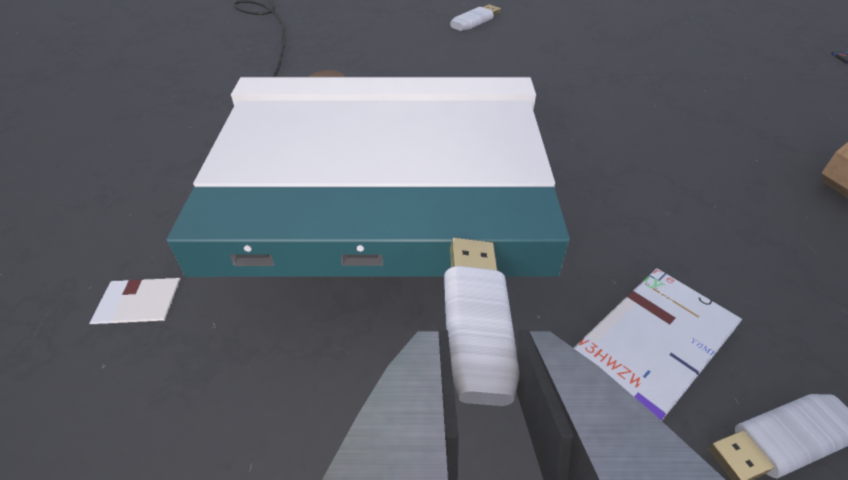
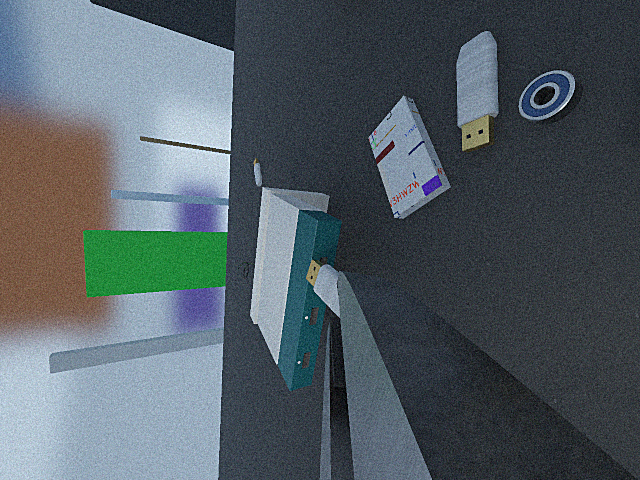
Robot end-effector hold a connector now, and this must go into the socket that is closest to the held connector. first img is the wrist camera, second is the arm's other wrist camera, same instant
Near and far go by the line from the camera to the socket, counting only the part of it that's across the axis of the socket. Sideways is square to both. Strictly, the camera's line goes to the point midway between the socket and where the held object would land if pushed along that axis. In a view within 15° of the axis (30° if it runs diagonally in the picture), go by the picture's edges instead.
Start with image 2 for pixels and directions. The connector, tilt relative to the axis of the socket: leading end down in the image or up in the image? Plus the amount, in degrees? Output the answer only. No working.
1° down

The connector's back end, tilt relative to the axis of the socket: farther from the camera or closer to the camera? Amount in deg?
0°

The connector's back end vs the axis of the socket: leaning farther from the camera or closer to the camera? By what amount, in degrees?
0°

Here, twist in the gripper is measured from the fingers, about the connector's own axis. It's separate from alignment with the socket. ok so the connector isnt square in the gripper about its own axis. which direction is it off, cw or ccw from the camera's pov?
cw

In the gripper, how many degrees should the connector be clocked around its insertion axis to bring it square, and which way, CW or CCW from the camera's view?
10° CCW

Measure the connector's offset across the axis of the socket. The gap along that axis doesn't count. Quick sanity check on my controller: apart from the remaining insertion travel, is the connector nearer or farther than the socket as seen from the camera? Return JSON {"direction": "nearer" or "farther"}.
{"direction": "nearer"}

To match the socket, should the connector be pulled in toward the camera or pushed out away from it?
Pushed out

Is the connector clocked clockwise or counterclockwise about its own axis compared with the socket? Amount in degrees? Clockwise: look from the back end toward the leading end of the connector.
10° clockwise

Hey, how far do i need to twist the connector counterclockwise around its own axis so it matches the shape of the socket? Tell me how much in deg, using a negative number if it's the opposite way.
+10

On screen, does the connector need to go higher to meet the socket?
Yes

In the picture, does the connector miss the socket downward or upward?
It misses downward in the picture.
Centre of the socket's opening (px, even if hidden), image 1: [471, 260]
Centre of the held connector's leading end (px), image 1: [471, 245]
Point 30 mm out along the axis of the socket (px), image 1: [479, 343]
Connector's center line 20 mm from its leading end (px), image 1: [476, 299]
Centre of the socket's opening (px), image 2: [322, 267]
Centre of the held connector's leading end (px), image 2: [311, 269]
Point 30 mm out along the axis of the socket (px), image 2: [351, 291]
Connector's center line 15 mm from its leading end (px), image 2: [324, 280]
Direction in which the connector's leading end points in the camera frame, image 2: [-0.47, -0.32, 0.82]
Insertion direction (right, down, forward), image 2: [-0.46, -0.32, 0.83]
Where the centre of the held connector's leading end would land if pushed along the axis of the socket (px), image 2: [311, 268]
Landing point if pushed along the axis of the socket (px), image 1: [471, 242]
